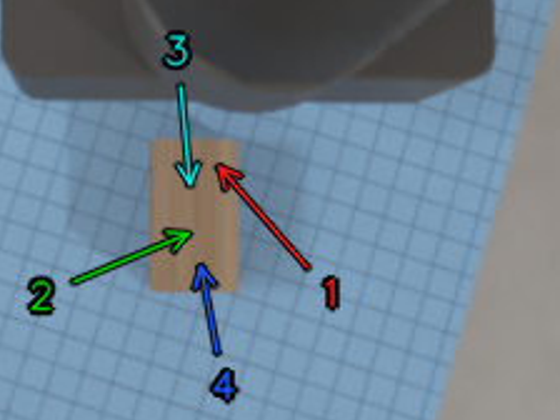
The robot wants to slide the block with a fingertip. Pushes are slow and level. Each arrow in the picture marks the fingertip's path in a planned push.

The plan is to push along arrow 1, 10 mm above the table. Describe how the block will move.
It slides, and turns counterclockwise by about 25° (seen from above).
